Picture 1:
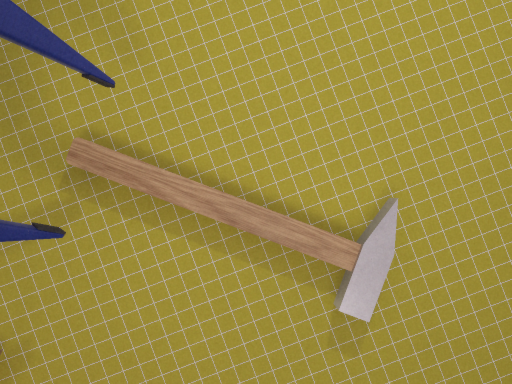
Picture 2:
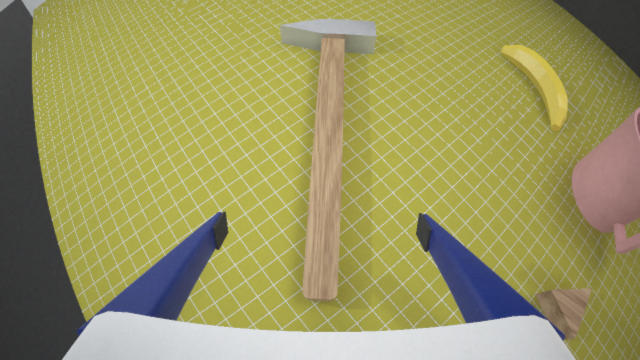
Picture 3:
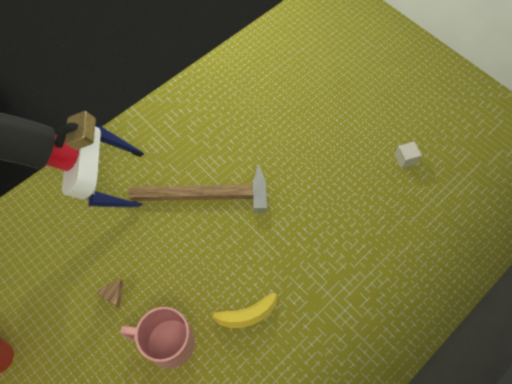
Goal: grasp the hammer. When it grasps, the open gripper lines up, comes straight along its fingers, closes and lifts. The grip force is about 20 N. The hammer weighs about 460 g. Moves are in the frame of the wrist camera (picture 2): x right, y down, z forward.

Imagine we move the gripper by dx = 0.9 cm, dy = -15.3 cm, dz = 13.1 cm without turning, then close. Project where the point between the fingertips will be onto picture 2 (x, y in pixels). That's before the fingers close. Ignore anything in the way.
(330, 48)

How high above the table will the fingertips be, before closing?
2.0 cm

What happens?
It's held firmly, and lifts cleanly.

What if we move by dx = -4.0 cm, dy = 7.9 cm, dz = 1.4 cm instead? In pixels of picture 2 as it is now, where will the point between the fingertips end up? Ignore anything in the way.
(258, 342)

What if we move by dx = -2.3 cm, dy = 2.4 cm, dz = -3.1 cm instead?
(270, 286)

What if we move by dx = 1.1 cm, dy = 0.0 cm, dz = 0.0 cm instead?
(342, 224)

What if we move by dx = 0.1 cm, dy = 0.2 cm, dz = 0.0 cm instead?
(324, 227)

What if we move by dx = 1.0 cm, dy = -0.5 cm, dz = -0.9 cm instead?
(341, 215)

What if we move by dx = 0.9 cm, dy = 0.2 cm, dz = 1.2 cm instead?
(338, 225)

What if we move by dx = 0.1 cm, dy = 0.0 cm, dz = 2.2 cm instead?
(323, 219)

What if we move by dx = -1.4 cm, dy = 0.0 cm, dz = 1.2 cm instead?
(297, 221)
